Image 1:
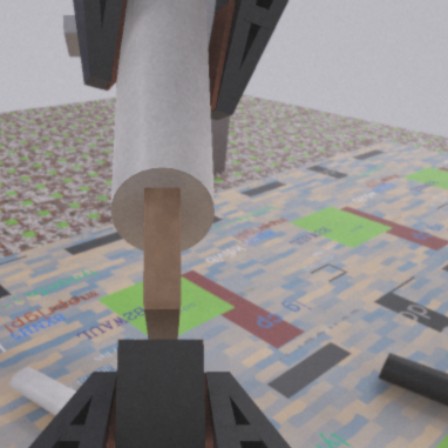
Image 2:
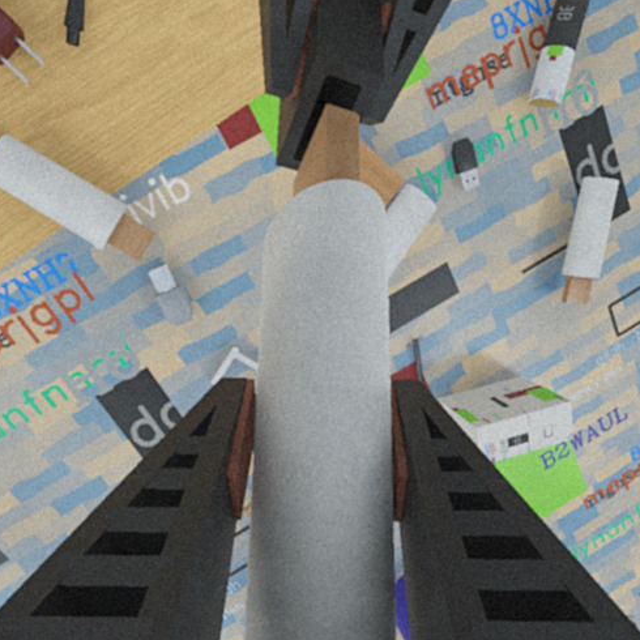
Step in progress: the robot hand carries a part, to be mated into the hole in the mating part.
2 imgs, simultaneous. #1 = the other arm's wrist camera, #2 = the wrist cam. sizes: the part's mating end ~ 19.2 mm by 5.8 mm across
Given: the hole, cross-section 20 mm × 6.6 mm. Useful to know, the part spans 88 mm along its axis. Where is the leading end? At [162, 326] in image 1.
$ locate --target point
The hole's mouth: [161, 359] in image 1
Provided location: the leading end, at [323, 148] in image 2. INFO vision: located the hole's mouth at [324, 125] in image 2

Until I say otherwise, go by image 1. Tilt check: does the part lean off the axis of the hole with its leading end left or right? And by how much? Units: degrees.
0°
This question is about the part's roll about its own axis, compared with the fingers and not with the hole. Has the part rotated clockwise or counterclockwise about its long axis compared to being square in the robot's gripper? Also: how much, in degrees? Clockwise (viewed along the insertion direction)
20° clockwise
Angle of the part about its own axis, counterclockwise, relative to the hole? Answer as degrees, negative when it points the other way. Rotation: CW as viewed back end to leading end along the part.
0
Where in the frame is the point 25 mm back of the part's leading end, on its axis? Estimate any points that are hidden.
[162, 194]
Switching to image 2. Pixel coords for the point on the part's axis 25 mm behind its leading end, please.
[321, 265]
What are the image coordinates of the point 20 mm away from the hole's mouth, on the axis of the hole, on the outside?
[323, 212]
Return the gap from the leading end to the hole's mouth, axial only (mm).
5.7
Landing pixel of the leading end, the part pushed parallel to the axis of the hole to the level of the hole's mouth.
[324, 125]
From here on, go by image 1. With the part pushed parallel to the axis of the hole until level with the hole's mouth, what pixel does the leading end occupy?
[162, 359]
